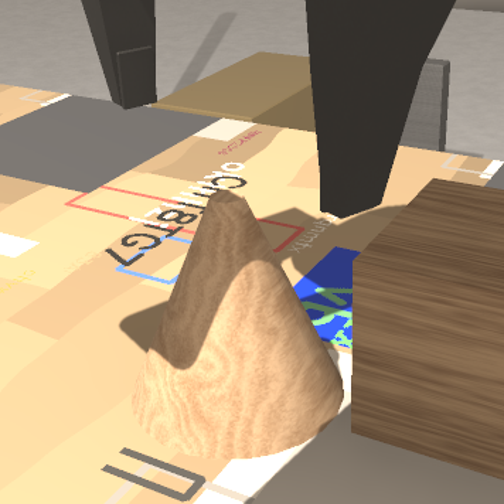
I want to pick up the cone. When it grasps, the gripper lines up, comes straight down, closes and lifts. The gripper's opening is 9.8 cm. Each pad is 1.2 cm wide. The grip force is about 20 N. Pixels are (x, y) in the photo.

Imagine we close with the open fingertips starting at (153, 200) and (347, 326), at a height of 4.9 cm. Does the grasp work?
Yes.
